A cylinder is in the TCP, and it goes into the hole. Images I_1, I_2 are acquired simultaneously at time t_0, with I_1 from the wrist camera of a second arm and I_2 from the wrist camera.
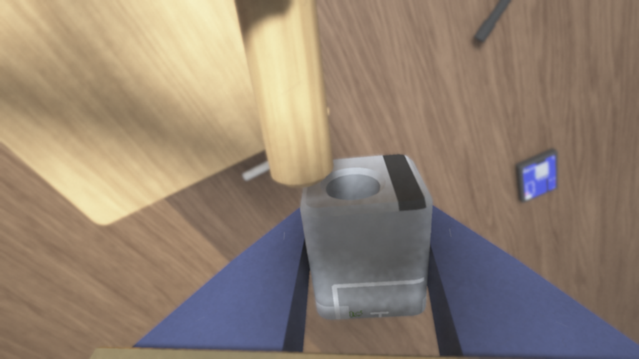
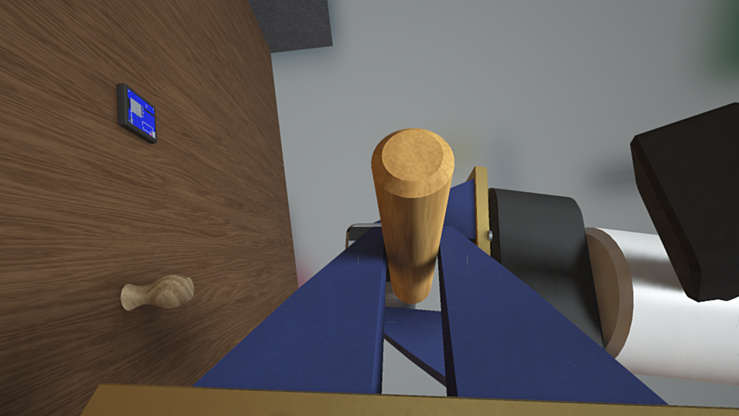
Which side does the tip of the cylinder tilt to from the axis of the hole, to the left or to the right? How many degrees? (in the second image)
0°
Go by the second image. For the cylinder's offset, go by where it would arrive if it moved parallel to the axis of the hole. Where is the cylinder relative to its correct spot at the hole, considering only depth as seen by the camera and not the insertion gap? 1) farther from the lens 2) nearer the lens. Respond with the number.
2
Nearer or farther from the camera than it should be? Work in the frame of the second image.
nearer
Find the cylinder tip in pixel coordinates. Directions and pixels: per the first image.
(303, 176)
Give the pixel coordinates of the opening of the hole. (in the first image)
(352, 182)
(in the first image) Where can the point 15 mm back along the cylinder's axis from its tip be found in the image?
(292, 107)
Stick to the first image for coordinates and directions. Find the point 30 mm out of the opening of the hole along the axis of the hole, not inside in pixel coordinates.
(343, 54)
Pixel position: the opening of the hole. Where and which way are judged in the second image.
(384, 263)
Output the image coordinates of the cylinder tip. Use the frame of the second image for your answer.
(411, 285)
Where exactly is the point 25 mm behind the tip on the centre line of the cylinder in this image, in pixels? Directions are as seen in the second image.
(411, 263)
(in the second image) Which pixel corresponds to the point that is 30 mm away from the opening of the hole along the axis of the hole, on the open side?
(377, 232)
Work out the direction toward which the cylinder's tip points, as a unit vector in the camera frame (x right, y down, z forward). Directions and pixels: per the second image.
[0.10, 0.44, 0.89]
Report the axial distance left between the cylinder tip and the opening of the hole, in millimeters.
8.0
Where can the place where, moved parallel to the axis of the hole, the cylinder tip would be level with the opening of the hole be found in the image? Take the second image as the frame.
(411, 291)
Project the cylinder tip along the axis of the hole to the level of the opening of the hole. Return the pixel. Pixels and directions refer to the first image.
(308, 207)
